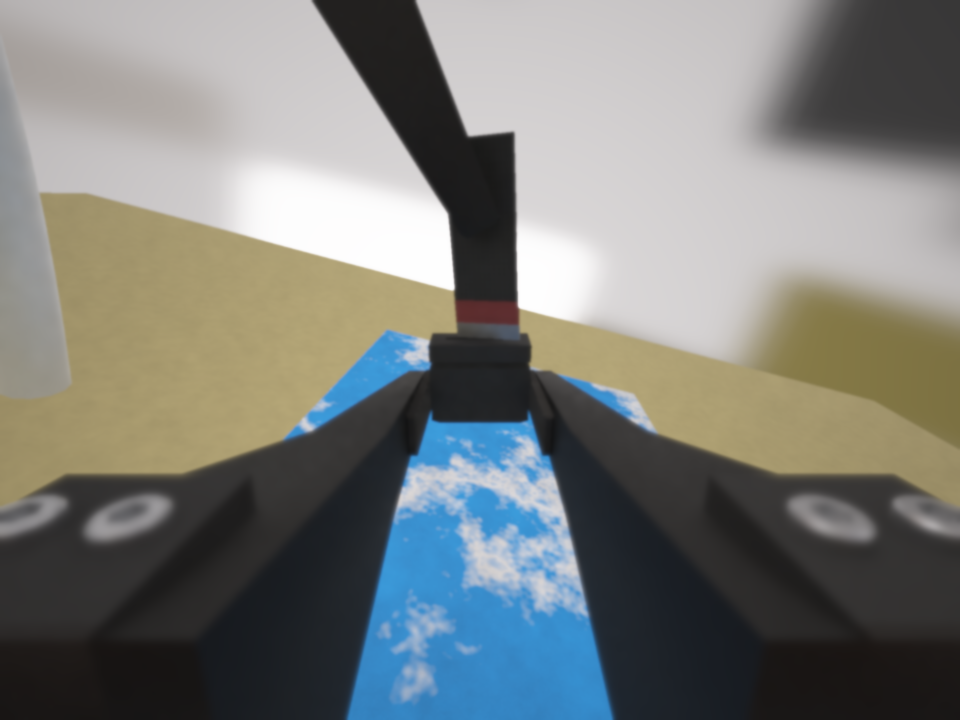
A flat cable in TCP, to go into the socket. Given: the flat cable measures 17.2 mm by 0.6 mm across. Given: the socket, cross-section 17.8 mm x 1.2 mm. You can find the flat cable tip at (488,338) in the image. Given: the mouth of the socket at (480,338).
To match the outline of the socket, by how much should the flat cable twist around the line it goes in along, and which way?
Anticlockwise, 19°.
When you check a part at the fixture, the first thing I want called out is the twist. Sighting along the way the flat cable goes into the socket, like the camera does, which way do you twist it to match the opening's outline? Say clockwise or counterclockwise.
counterclockwise
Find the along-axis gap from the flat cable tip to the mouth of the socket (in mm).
0.6
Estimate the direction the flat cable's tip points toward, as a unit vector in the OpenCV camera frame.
[0.06, 0.92, 0.38]
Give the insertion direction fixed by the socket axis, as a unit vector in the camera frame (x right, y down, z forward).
[0.00, 0.93, 0.37]
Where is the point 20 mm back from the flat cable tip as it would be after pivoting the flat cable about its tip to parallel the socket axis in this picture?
(488,260)
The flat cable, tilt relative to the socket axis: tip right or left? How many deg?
3° right
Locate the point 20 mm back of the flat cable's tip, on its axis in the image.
(483,261)
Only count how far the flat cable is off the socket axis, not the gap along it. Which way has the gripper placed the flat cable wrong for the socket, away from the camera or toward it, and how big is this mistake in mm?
Toward the camera, 1.6 mm.
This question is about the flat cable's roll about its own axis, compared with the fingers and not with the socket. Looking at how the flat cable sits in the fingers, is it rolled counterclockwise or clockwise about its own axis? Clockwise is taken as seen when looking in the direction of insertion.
clockwise
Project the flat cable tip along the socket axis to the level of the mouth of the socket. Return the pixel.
(488,340)
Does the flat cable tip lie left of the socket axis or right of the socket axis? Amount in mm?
2.1 mm right
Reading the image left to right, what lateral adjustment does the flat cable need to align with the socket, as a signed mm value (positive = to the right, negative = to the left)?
-2.1 mm
